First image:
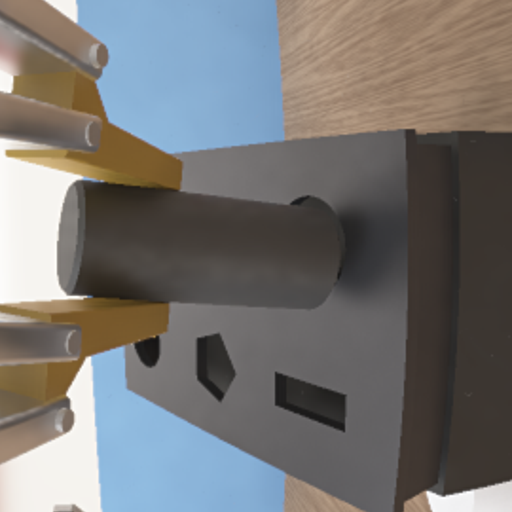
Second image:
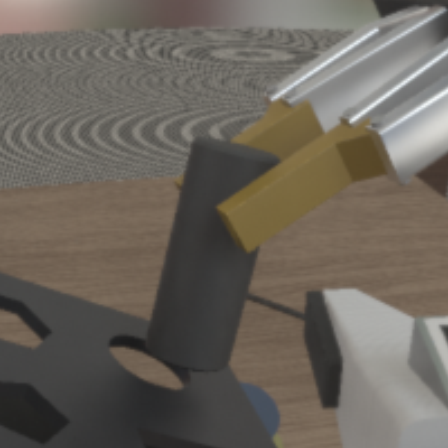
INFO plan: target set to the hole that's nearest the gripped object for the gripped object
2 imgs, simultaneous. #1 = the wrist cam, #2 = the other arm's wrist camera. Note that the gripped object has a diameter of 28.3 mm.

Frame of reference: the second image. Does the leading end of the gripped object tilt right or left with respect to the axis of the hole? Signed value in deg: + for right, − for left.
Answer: 14.5
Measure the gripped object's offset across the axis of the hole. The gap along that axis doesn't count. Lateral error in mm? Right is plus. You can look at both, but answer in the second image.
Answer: 9 mm
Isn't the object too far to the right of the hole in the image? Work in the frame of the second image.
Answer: Yes
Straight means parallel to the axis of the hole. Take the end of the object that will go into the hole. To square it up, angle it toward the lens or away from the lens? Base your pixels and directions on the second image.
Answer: Away from the lens
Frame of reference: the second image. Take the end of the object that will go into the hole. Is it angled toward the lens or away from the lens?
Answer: Toward the lens
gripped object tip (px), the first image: x=314, y=259
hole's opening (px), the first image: x=309, y=246
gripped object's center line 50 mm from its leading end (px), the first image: x=144, y=244
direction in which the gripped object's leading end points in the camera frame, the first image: [0.95, 0.10, 0.29]
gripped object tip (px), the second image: x=186, y=356
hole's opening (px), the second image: x=150, y=361
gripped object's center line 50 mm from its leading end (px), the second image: x=222, y=208
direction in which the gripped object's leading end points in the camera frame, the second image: [-0.22, 0.92, 0.32]
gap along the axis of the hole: 7 mm
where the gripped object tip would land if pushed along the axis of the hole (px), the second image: x=176, y=372
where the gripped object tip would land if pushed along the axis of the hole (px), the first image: x=331, y=257
